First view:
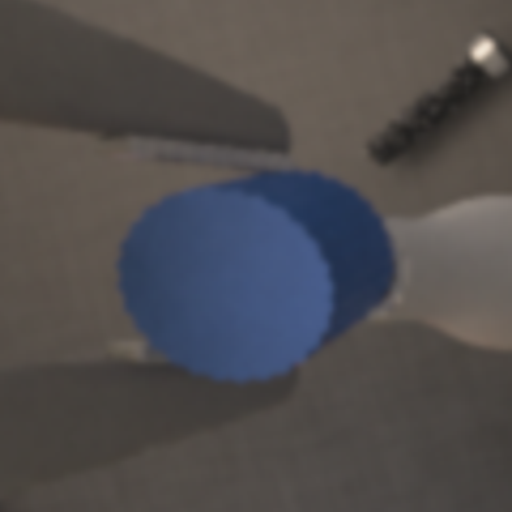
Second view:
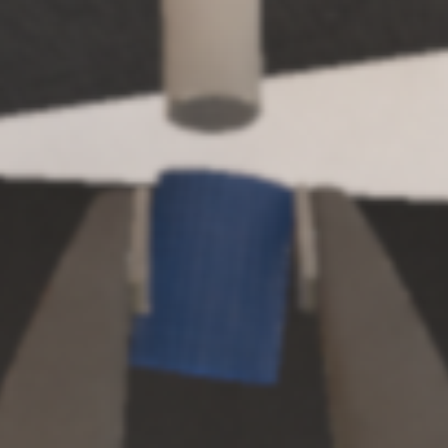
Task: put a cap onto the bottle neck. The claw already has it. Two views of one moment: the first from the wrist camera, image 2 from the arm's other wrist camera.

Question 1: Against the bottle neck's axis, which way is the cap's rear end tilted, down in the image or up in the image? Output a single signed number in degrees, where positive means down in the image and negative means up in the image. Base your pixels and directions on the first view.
9
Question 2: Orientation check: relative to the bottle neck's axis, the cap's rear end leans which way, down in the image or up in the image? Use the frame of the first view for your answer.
Down
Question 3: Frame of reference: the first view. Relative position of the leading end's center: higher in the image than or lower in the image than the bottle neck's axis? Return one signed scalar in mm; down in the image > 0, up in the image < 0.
-1.4
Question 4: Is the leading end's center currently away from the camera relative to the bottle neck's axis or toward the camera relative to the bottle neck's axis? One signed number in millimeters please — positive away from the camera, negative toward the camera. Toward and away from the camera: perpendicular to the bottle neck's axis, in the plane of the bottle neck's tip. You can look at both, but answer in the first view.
-0.1
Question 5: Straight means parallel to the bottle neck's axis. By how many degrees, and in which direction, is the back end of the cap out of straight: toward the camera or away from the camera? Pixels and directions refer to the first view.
12°, toward the camera
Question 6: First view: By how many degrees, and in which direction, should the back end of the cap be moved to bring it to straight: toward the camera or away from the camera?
12°, away from the camera
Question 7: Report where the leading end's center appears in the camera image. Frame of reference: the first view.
[307, 252]
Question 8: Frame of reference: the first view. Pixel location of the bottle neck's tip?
[352, 267]
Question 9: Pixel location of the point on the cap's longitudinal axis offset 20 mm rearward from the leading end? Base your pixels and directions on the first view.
[234, 283]
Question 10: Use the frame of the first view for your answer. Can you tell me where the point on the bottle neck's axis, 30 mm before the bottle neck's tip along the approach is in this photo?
[172, 261]
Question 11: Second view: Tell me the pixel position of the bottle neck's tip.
[213, 114]
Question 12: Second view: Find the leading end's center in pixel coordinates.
[226, 183]
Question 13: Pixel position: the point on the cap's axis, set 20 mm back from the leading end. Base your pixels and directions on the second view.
[203, 356]
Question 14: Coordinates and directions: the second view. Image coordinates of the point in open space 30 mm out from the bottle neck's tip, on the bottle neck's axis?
[218, 360]
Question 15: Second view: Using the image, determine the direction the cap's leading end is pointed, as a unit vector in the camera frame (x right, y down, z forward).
[0.14, -0.93, 0.35]
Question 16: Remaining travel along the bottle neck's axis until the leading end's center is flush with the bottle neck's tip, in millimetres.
9.1 mm
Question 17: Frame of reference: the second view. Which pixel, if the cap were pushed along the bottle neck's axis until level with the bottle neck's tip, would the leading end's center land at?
[225, 114]
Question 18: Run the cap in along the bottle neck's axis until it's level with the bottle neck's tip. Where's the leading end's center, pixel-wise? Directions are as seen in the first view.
[352, 254]
